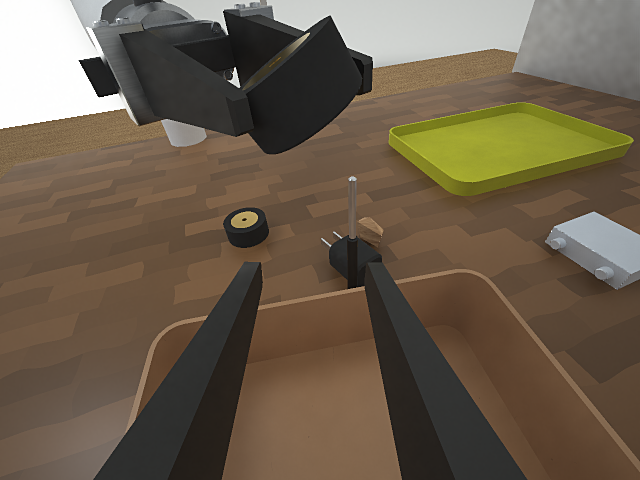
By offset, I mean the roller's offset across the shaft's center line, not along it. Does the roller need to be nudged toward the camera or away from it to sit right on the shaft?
Away from it

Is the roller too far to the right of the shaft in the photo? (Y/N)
N

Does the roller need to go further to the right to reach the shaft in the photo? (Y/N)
Y

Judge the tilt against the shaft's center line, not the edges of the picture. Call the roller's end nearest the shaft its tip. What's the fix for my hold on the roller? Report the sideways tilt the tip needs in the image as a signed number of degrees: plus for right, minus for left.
-29°

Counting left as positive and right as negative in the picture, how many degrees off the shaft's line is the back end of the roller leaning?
29°
